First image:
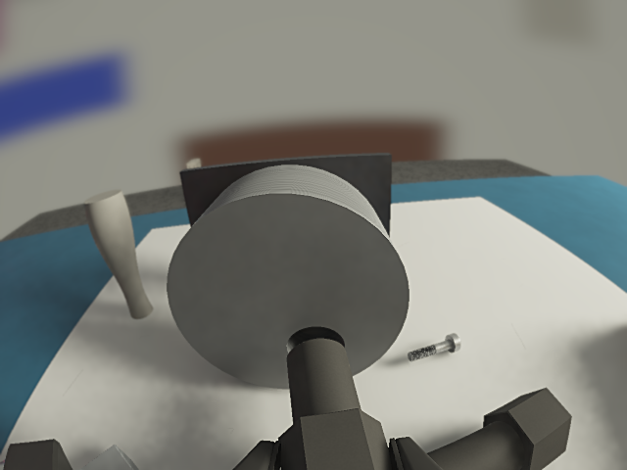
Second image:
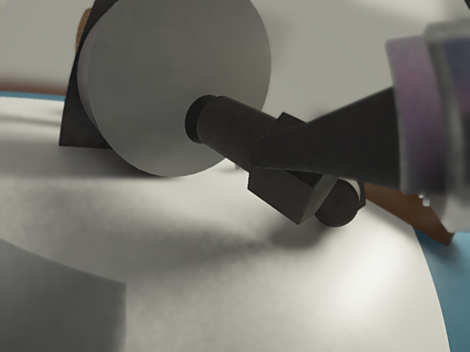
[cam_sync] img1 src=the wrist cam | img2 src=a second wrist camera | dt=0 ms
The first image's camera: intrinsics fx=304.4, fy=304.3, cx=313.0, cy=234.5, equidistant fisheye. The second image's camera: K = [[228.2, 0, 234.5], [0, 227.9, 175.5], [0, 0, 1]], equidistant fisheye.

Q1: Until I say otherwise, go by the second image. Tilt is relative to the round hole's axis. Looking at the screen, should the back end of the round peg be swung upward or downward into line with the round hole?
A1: upward
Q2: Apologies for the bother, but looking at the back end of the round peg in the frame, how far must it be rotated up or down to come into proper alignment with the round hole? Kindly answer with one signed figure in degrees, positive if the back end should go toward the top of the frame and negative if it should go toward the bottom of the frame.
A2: +6°
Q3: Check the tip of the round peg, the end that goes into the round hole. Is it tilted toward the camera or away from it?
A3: Toward the camera
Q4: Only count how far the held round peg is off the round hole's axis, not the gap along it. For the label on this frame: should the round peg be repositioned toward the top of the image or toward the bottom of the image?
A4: Bottom
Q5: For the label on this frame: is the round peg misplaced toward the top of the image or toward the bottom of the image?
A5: Top
